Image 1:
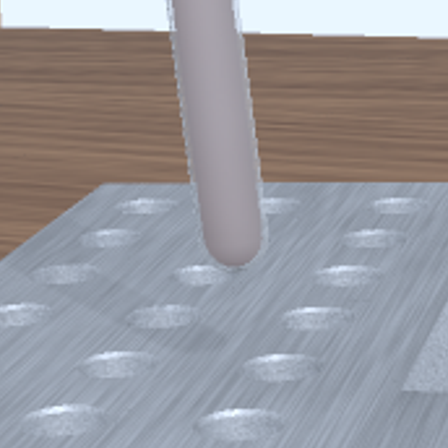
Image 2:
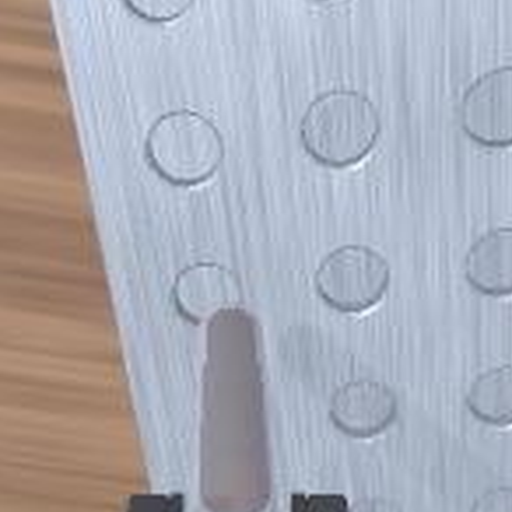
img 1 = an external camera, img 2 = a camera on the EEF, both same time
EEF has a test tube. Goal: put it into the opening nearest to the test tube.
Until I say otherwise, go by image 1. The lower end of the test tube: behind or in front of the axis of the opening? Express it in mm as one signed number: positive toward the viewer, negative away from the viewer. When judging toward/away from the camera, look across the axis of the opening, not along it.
0
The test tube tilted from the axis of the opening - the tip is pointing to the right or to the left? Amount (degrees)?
4 deg right
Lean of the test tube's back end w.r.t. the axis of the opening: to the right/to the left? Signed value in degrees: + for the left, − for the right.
4
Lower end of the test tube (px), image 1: (237, 270)
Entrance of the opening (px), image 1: (281, 367)
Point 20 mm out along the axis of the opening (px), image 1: (273, 244)
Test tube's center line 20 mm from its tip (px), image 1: (221, 146)
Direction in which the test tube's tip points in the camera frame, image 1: [0.13, 0.98, 0.15]
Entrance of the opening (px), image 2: (206, 298)
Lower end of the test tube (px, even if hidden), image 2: (230, 322)
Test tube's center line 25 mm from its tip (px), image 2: (232, 385)
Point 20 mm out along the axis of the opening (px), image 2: (198, 344)
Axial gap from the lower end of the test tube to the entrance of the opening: 16 mm
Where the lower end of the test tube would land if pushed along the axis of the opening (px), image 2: (235, 286)
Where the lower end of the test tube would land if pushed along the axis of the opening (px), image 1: (244, 370)
